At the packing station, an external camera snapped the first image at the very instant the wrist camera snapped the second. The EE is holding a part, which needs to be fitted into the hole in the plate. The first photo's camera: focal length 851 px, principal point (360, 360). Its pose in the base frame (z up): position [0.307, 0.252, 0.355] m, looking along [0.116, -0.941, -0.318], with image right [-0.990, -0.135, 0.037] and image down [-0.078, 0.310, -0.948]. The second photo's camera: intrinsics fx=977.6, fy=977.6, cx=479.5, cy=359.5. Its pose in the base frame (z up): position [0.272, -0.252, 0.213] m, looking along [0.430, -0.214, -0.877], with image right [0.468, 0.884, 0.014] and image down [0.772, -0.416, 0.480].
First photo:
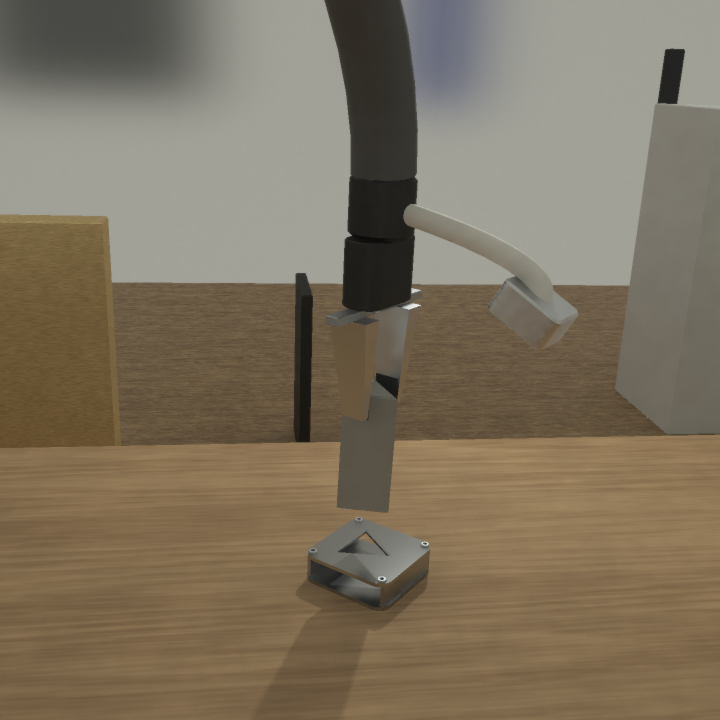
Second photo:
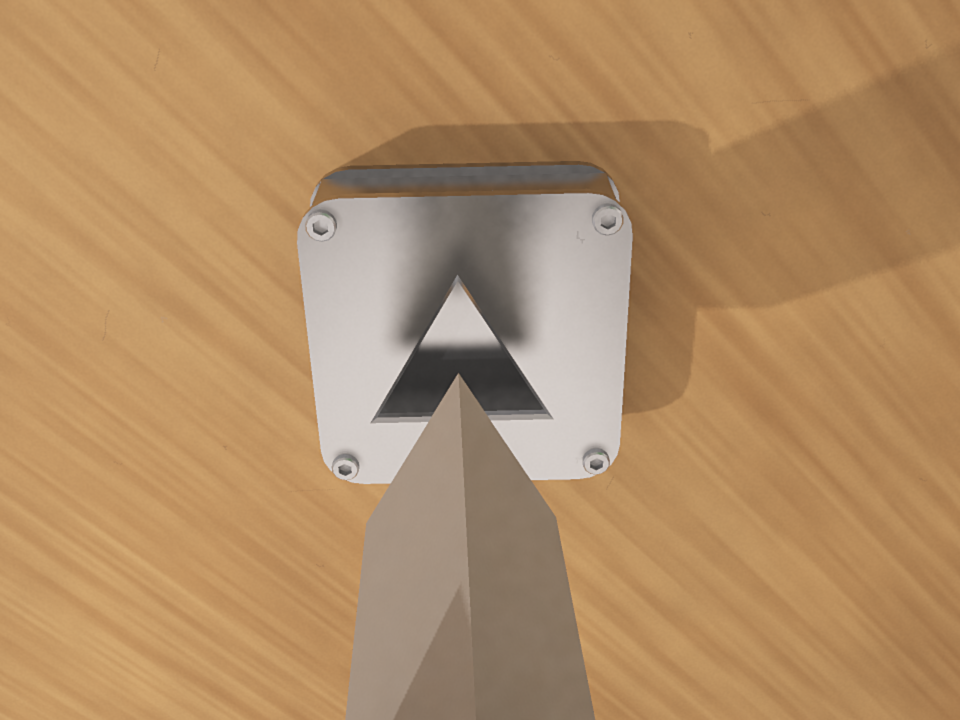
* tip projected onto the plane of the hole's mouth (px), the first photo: (361, 544)
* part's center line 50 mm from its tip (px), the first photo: (368, 442)
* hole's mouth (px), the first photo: (363, 545)
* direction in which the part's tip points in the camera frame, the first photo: [-0.06, 0.93, 0.37]

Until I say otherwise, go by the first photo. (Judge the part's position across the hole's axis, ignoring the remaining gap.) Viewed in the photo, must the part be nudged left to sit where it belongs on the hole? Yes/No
No

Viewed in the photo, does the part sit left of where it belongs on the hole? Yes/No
Yes
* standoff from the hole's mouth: 34 mm
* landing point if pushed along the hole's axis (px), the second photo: (460, 381)
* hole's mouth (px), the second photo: (460, 375)

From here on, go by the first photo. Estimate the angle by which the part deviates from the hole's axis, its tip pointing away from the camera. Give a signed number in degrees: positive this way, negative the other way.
+3.0
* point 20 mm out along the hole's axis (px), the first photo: (364, 521)
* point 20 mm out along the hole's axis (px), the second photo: (460, 422)

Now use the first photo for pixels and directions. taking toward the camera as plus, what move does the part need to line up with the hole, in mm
+1 mm

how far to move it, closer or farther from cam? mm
closer, 1 mm
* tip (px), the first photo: (363, 503)

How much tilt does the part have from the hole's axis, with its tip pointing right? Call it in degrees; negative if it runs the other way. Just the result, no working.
-1.5
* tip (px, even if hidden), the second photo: (460, 470)
